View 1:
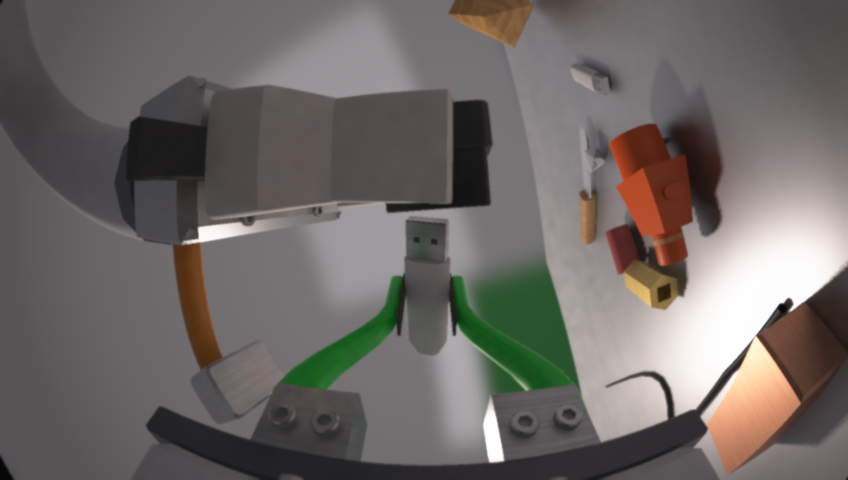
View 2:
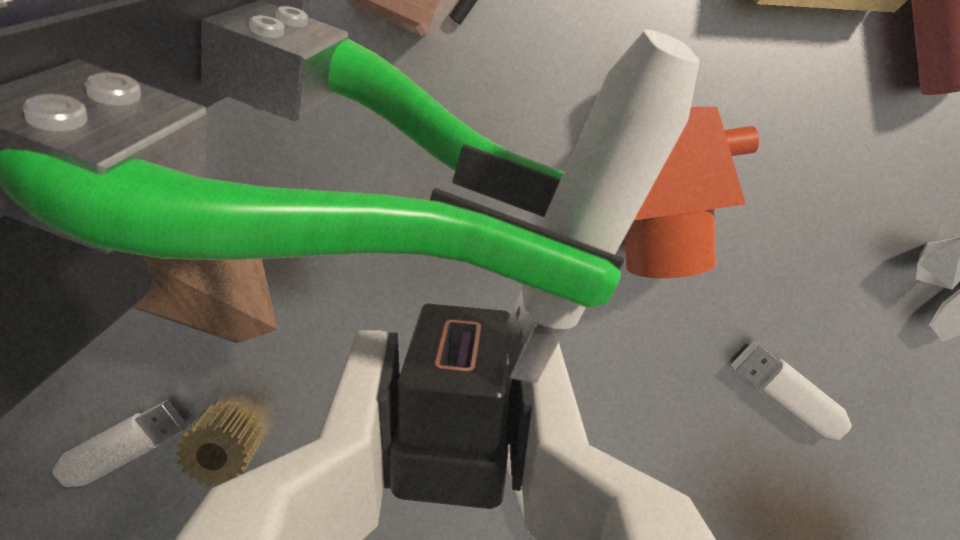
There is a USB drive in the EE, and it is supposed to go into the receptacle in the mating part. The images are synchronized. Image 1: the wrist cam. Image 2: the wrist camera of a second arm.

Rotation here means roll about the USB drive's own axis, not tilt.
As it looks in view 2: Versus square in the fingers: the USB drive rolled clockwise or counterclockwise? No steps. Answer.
Counterclockwise

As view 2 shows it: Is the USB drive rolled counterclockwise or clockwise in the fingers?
Counterclockwise
